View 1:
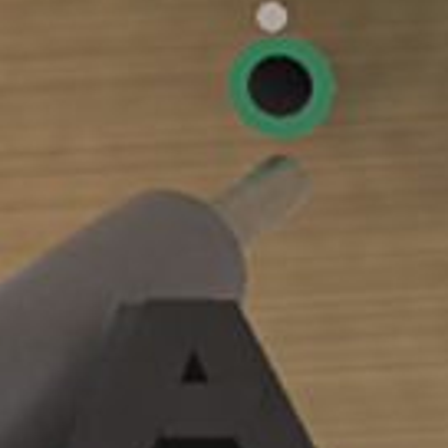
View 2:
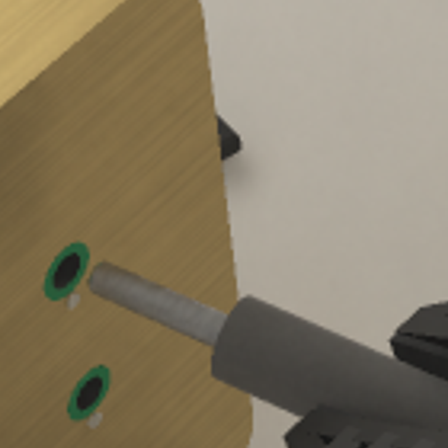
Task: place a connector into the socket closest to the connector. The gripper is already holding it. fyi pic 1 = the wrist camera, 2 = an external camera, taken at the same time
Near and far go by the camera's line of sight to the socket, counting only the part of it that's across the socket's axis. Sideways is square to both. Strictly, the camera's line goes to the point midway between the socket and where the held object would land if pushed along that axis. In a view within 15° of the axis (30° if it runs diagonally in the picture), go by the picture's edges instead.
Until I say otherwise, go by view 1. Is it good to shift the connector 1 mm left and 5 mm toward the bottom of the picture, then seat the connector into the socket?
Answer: No. That move goes the wrong way. Swing the connector's tail end 11° right and 2° toward the bottom of the picture, pivoting on its leading end. Shift the connector 1 mm left and 5 mm toward the top of the picture. Then guide it straight in.
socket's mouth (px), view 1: (280, 86)
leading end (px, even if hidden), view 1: (284, 180)
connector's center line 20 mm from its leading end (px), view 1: (152, 281)
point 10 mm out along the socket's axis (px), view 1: (248, 131)
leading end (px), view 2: (94, 275)
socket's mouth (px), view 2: (66, 271)
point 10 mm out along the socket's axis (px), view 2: (130, 312)
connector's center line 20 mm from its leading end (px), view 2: (249, 344)
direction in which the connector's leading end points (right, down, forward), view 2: [-0.85, -0.34, 0.40]
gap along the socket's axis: 6 mm
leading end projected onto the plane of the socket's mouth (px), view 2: (54, 249)
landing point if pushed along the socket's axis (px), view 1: (302, 150)
